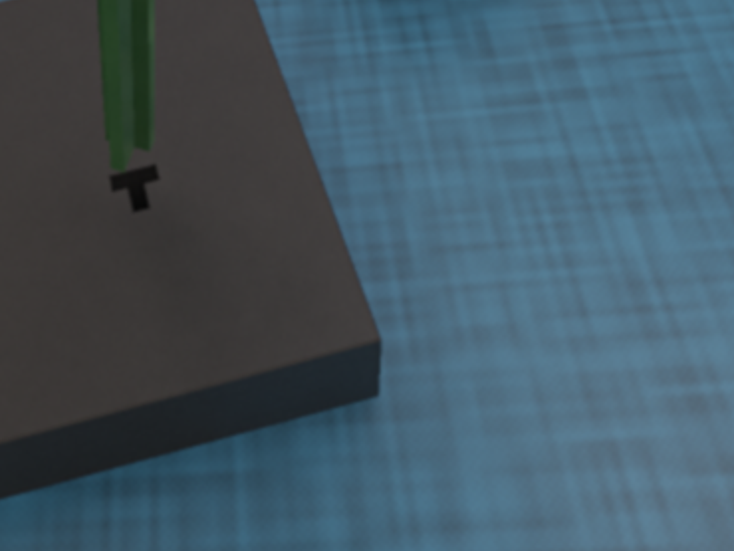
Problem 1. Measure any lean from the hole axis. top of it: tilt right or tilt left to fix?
left
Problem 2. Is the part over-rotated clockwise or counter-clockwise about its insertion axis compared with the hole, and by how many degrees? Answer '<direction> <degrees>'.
clockwise 29
